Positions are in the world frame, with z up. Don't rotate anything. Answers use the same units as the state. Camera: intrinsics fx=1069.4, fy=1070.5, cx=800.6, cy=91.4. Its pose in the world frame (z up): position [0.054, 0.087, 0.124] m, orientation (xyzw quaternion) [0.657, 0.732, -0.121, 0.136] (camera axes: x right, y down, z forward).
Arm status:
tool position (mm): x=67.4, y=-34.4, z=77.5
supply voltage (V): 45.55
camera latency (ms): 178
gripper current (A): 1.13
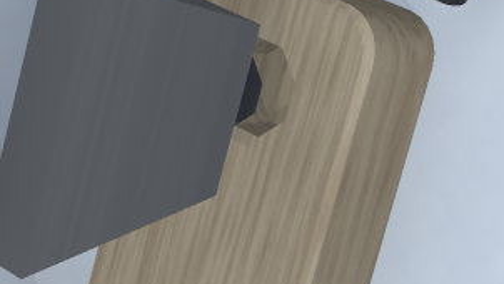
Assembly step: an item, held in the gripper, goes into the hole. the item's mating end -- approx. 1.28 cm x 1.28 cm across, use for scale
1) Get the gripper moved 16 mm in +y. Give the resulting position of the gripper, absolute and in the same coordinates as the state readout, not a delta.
x=67.4, y=-18.4, z=77.5
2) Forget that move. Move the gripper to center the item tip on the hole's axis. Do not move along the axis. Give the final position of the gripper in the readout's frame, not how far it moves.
x=67.4, y=-34.3, z=77.5
